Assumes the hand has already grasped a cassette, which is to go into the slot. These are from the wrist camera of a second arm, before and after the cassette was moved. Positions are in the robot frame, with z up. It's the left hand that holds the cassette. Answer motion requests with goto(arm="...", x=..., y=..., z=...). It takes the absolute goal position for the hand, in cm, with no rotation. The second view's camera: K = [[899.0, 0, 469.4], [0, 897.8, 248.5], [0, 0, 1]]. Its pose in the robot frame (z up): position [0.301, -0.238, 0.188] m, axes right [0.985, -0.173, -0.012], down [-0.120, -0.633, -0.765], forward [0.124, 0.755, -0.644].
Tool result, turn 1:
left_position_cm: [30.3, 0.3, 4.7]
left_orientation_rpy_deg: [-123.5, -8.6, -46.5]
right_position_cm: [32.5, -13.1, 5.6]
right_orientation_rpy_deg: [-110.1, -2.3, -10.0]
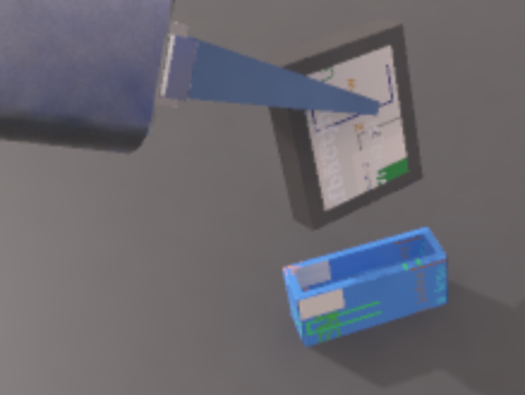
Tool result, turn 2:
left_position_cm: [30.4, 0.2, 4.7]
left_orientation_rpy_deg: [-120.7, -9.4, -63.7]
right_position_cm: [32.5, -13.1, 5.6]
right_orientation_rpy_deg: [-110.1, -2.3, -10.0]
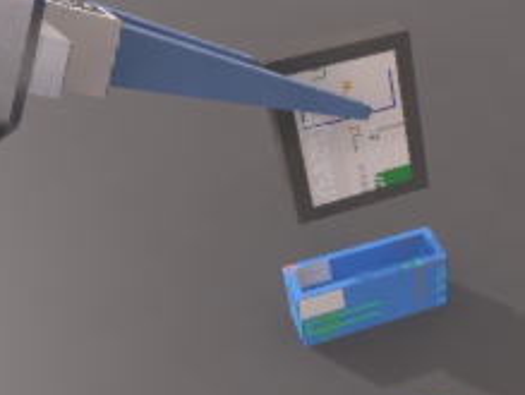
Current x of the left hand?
30.4 cm

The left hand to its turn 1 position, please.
goto(arm="left", x=30.3, y=0.3, z=4.7)
